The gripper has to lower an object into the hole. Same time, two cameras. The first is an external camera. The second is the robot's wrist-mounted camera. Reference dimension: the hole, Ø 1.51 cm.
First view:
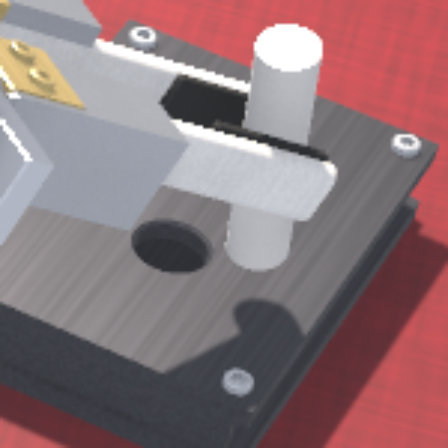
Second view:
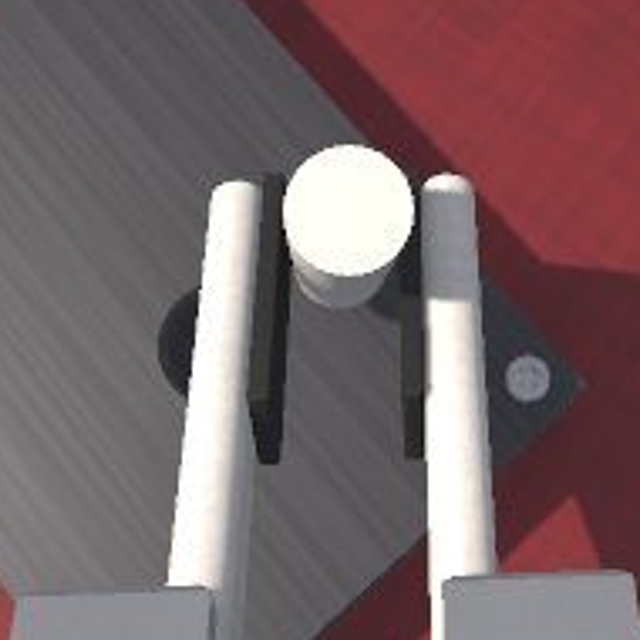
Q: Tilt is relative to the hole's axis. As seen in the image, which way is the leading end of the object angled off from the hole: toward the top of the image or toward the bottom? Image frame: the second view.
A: top
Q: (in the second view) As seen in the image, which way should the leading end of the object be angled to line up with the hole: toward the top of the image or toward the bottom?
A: bottom
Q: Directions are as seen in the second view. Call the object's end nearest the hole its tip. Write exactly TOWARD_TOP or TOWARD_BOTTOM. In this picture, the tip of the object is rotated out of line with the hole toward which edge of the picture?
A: TOWARD_TOP
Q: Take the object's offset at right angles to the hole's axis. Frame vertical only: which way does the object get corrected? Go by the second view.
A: Toward the bottom
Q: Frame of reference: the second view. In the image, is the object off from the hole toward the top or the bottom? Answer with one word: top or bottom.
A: top
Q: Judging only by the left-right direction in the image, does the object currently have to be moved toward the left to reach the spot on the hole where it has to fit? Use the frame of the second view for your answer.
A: Yes
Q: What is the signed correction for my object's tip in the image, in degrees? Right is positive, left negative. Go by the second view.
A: 3°
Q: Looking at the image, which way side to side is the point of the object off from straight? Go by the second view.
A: Left
